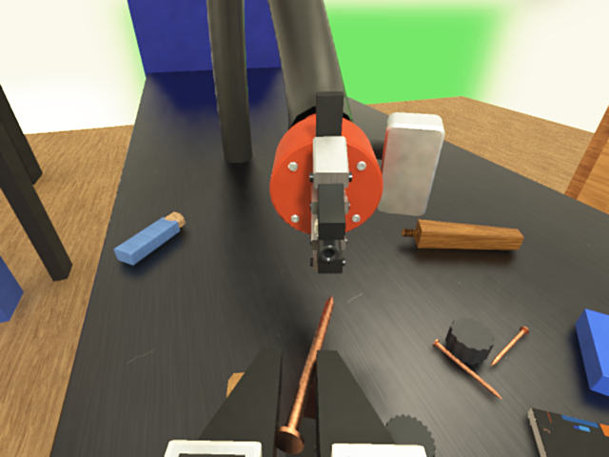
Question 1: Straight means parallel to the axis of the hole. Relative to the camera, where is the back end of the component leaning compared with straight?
Toward the camera
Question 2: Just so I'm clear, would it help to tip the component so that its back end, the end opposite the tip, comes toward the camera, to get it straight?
No
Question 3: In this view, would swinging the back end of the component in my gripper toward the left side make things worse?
Yes
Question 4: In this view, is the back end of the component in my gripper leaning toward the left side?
Yes
